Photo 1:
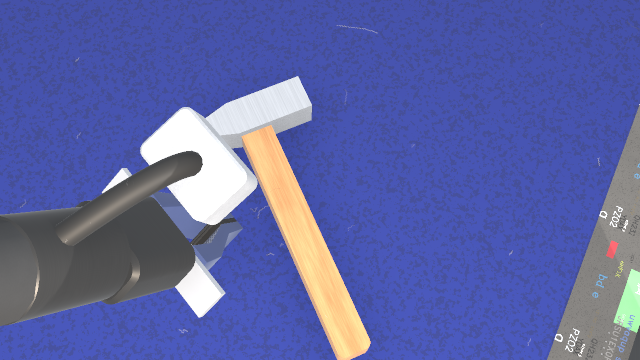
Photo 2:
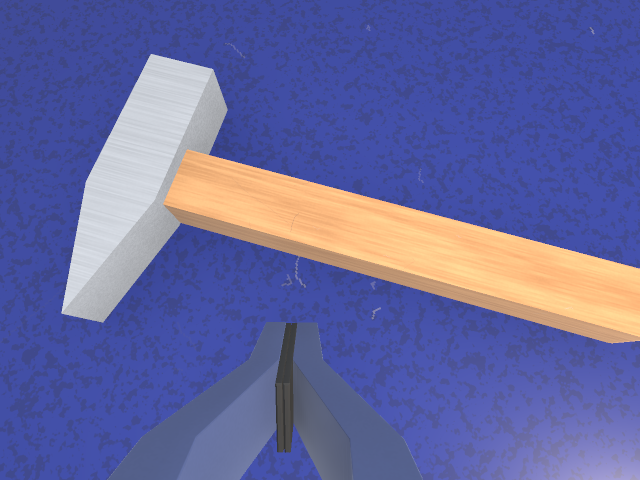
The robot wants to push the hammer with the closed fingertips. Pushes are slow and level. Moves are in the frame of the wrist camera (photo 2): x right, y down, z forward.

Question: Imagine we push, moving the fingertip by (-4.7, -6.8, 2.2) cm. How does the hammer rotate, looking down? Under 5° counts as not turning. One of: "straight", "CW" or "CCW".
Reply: CCW
